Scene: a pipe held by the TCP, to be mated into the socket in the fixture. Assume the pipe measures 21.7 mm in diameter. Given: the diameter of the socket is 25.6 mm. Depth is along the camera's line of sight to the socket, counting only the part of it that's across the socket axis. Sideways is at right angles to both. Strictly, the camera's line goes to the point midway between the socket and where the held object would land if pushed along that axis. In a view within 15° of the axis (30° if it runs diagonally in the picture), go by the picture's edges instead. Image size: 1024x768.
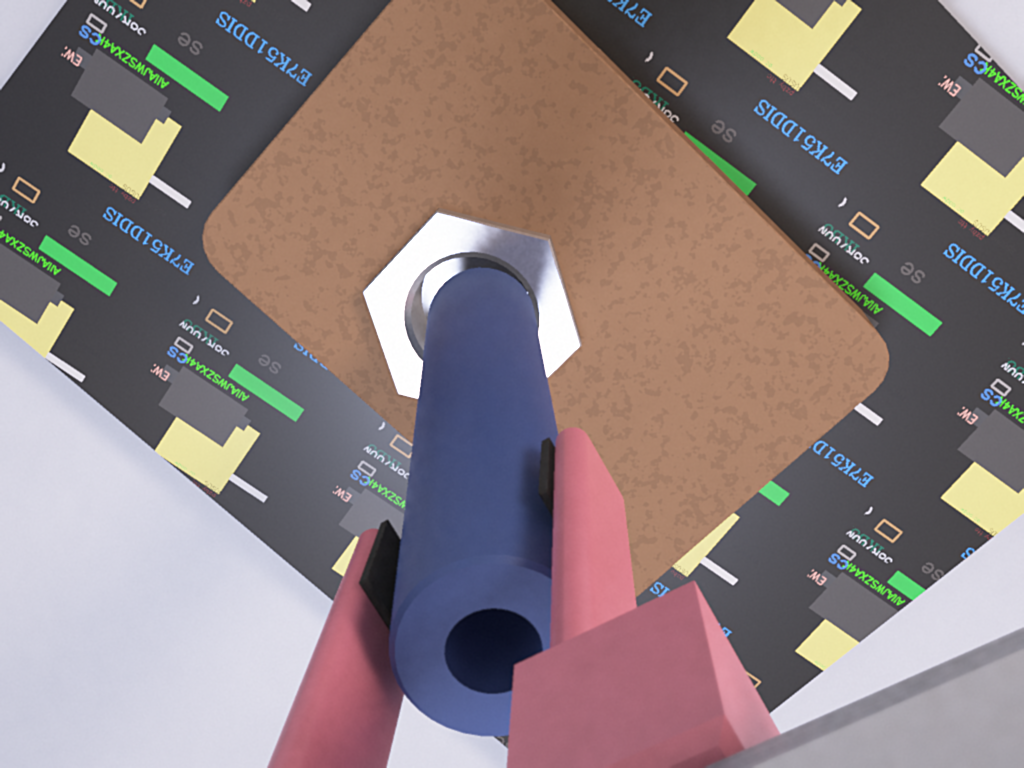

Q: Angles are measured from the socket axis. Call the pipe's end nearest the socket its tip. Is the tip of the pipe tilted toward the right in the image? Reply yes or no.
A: no

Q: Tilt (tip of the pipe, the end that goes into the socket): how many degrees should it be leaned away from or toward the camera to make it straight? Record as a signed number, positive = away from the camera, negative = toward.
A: -3°

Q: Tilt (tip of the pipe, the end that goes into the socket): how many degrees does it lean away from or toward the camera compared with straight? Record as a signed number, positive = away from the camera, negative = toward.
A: 3°

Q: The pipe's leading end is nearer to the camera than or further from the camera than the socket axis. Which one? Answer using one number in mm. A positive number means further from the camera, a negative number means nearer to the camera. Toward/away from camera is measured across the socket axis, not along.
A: -1.8

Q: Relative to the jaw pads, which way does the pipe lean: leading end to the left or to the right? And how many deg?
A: Left, 3 deg

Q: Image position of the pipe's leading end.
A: (481, 320)

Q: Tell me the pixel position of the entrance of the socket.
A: (471, 319)

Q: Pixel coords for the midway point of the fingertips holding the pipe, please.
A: (489, 522)

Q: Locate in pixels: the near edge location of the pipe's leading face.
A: (501, 271)

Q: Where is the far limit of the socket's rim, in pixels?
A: (449, 372)

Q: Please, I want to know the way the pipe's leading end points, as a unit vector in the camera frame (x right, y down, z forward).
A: [-0.03, -0.33, 0.94]

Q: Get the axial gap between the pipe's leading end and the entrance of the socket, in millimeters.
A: 3.7 mm

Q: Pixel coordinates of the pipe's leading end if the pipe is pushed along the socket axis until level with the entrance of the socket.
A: (483, 315)
